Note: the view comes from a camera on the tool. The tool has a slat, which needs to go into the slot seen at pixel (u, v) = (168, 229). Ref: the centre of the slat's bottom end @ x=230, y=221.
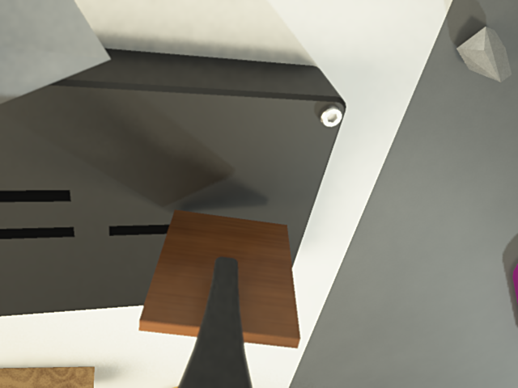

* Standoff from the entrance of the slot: 6 mm
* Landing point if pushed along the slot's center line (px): x=227, y=208
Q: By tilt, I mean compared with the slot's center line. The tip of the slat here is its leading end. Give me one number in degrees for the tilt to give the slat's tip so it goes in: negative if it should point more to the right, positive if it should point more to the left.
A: +12°
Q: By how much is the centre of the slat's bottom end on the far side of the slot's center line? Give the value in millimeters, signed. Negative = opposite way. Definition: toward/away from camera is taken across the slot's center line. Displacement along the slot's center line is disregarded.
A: -4
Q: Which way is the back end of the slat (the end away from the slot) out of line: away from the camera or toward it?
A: Toward it
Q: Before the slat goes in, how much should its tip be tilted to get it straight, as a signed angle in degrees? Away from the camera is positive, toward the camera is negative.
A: -14°
